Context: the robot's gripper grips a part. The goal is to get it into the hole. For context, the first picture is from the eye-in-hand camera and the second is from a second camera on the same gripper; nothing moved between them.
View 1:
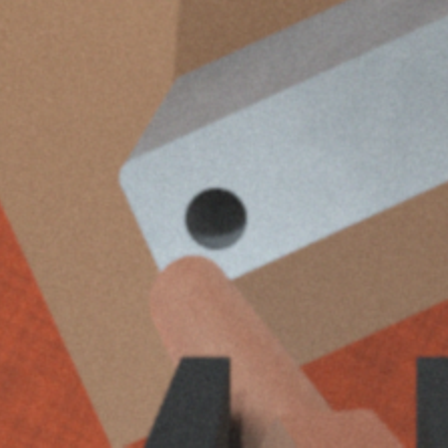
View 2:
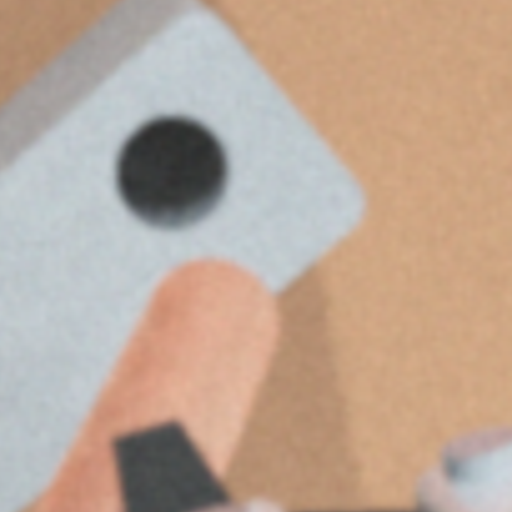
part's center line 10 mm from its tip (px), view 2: (190,369)
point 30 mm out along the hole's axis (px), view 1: (195,293)
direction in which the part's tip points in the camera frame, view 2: [0.26, -0.48, 0.84]
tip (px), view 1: (189,297)
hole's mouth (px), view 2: (172,173)
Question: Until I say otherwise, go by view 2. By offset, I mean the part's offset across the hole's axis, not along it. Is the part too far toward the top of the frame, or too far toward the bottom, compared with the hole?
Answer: Too far toward the bottom
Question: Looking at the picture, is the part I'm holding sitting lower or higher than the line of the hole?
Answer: lower
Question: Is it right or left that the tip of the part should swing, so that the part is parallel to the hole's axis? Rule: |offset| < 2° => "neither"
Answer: left
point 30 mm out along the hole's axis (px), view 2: (193,217)
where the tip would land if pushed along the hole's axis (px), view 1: (222,184)
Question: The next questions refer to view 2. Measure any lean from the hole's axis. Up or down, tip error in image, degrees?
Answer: Up 13°
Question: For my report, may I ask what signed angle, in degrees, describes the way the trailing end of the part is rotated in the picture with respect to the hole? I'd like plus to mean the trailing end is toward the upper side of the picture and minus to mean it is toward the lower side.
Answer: -13°
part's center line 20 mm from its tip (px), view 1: (220,347)
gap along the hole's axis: 44.8 mm
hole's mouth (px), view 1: (216,218)
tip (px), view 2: (213,320)
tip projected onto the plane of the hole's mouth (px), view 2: (177,236)
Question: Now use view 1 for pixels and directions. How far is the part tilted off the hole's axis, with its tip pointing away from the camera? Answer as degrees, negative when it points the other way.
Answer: 13
